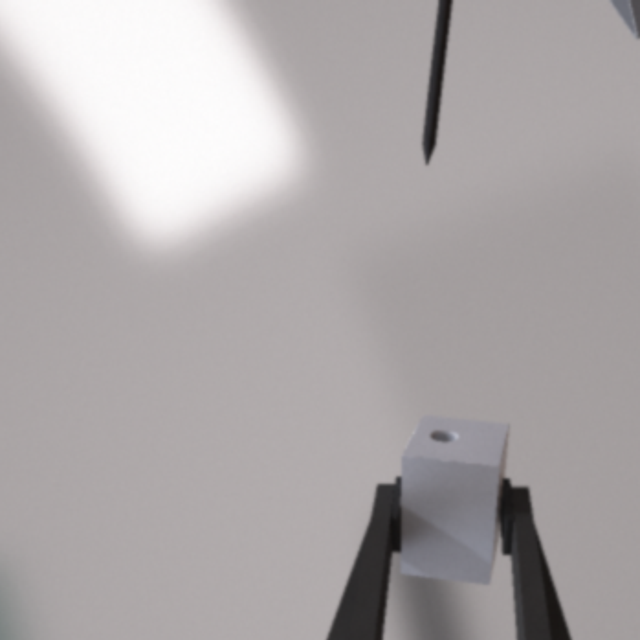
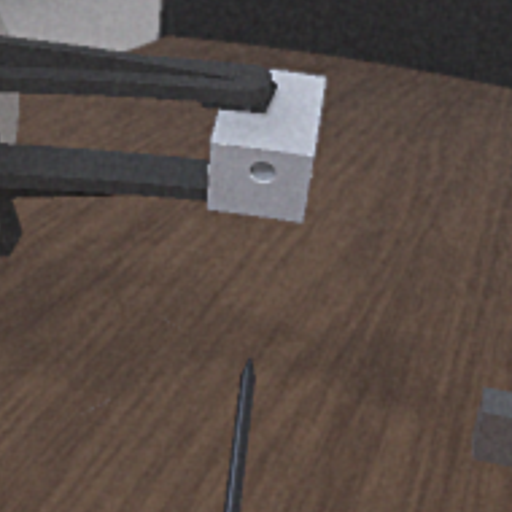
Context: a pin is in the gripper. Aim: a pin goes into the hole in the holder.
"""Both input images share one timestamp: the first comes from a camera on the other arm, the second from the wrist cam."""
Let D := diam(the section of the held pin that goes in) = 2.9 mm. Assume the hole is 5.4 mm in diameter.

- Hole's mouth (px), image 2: [262, 172]

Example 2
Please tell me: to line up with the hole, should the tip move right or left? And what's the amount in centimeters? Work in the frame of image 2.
Left, 0.42 cm

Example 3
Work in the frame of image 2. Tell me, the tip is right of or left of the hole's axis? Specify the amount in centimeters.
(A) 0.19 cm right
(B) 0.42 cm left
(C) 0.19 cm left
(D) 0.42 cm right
D
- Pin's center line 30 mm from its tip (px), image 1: [442, 23]
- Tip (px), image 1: [426, 165]
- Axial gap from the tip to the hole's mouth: 5.77 cm
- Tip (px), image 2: [250, 357]

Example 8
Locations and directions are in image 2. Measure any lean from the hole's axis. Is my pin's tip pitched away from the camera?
No.

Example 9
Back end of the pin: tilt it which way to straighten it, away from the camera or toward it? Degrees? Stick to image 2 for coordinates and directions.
Toward the camera, 3.2°

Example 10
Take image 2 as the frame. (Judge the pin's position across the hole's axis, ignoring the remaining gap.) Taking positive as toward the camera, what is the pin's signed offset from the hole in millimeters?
+6.9 mm

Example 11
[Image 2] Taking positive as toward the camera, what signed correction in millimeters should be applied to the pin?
-6.9 mm
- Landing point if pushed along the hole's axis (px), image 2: [286, 152]
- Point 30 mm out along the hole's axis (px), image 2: [243, 268]
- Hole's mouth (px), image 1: [444, 435]

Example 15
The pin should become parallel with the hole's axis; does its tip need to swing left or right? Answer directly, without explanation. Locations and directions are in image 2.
Right
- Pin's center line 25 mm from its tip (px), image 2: [235, 480]
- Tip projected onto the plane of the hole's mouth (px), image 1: [418, 424]
